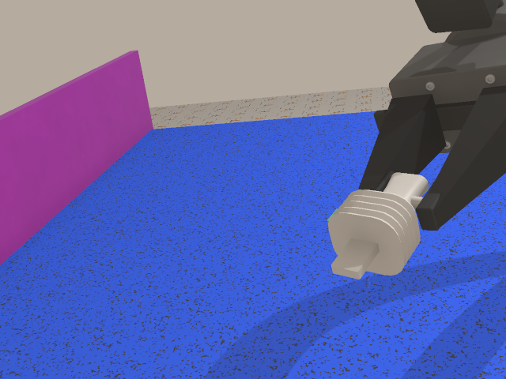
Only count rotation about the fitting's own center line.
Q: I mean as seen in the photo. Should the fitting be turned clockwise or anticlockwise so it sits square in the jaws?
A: Anticlockwise
